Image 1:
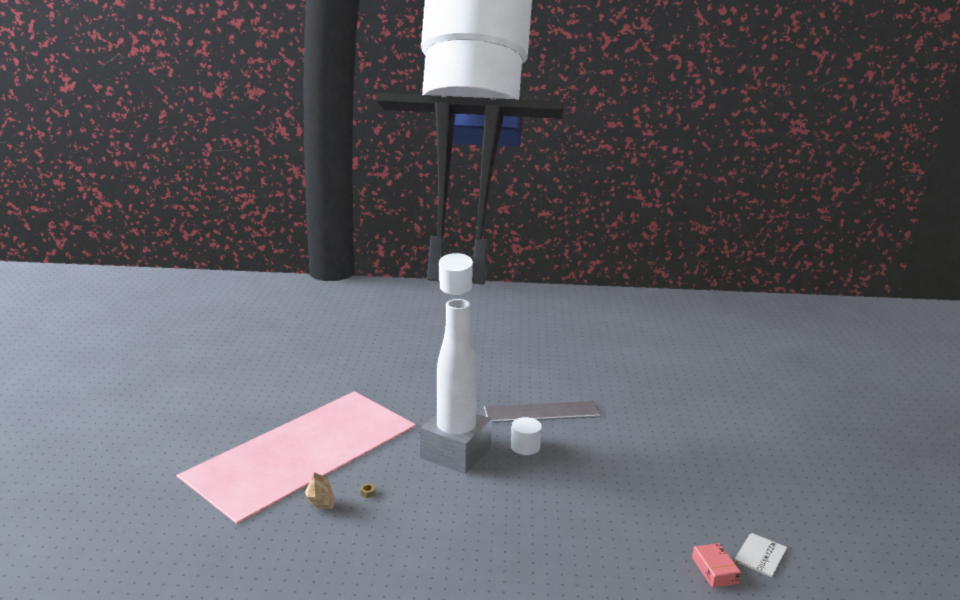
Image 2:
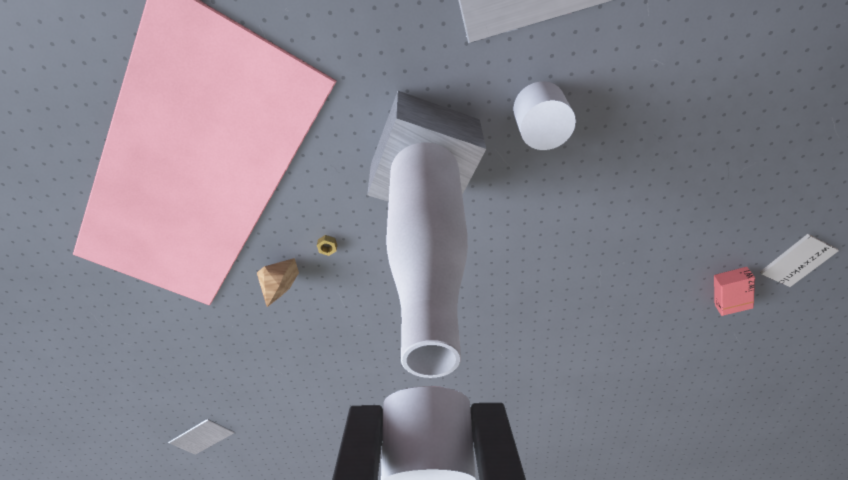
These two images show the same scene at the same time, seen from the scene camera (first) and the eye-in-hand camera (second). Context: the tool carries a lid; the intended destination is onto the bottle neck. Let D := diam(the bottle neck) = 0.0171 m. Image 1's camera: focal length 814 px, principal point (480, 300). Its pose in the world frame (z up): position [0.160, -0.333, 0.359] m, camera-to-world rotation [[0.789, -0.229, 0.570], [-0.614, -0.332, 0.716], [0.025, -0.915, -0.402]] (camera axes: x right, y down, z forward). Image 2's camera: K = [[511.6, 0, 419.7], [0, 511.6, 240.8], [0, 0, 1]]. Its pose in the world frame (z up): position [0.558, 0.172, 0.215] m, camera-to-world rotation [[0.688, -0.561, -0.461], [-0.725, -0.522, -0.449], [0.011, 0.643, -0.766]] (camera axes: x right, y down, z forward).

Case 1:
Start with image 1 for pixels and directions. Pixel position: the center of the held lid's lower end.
(456, 285)
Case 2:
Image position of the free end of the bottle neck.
(458, 303)
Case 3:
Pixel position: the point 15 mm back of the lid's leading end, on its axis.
(455, 267)
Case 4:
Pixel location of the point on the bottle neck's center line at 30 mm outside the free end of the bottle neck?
(458, 264)
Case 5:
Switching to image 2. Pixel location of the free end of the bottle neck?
(431, 360)
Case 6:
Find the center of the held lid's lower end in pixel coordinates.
(426, 403)
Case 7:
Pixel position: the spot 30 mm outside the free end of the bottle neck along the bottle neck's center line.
(434, 463)
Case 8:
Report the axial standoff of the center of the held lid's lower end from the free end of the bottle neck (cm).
1.35 cm
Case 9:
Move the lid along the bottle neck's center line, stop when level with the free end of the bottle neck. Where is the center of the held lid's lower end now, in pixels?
(425, 361)
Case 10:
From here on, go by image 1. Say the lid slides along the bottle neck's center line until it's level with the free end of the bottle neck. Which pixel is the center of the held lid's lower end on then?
(456, 303)
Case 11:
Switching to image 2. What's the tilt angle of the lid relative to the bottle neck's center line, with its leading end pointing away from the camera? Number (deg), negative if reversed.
-10.9
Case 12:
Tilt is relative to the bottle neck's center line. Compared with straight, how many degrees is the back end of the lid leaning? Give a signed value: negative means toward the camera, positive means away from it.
+10.9°
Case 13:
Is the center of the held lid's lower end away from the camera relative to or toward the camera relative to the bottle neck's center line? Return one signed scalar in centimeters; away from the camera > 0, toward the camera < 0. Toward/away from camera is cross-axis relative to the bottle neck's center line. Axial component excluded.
0.01
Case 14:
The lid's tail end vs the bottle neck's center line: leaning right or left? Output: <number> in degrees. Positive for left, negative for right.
0.0
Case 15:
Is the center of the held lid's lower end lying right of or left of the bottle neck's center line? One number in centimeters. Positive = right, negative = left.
-0.16
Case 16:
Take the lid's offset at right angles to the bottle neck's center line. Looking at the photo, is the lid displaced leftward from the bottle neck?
Yes
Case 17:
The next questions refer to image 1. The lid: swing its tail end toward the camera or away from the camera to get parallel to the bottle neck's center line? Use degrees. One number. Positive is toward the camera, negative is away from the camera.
-10.8
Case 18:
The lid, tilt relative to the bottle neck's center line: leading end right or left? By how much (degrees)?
Right, 1.5°
